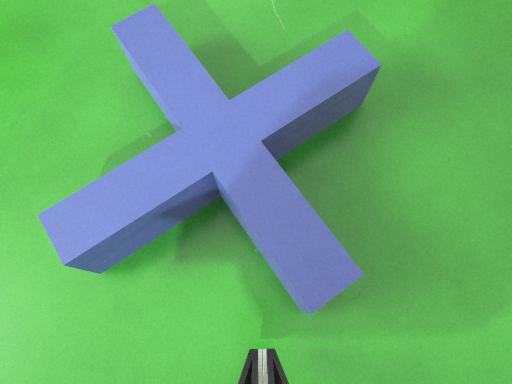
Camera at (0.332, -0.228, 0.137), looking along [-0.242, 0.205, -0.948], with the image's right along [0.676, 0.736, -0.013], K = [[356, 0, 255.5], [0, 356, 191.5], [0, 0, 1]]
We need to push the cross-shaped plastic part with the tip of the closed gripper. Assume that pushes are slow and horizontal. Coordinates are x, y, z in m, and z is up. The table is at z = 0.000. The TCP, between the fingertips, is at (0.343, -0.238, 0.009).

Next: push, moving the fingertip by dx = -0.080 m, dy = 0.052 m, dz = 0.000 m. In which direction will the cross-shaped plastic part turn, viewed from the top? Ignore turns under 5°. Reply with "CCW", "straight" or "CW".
straight
